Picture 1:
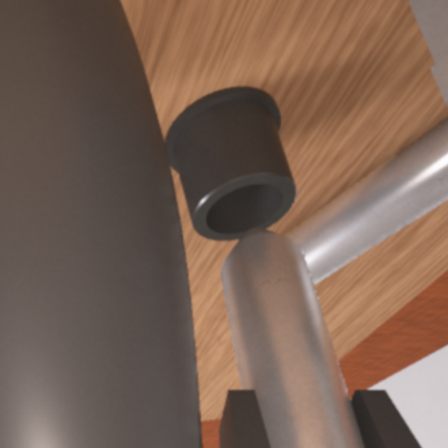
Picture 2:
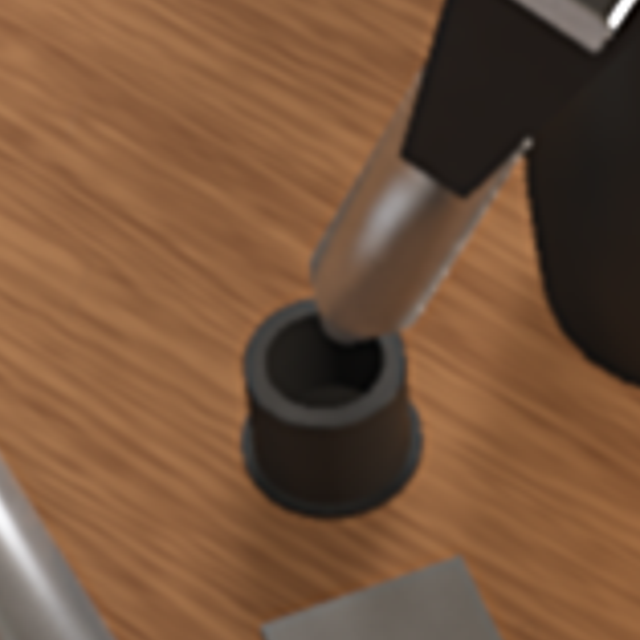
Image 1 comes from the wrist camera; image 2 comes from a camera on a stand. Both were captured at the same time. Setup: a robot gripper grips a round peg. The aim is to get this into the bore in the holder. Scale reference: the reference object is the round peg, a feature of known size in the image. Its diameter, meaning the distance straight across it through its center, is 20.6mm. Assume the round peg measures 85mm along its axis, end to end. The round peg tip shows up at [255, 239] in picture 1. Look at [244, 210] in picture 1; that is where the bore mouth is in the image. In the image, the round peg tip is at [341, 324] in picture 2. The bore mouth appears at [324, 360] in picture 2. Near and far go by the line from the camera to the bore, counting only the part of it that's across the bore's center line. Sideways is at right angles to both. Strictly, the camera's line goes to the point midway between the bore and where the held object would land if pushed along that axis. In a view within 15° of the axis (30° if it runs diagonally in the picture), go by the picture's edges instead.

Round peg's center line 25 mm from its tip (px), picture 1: [271, 303]
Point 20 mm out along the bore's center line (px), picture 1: [263, 274]
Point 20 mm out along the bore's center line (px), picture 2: [318, 291]
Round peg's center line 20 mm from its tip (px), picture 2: [383, 257]
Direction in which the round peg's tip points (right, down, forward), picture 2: [-0.38, 0.51, 0.77]
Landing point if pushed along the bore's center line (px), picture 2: [345, 364]
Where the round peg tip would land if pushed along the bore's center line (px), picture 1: [244, 202]
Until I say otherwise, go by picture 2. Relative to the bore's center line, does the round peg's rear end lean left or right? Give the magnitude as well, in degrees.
Right, 22.7°
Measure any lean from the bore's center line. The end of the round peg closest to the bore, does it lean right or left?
It leans left.
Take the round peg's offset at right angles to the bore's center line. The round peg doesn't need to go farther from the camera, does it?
Yes, it does.
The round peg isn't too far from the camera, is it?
No, it isn't.
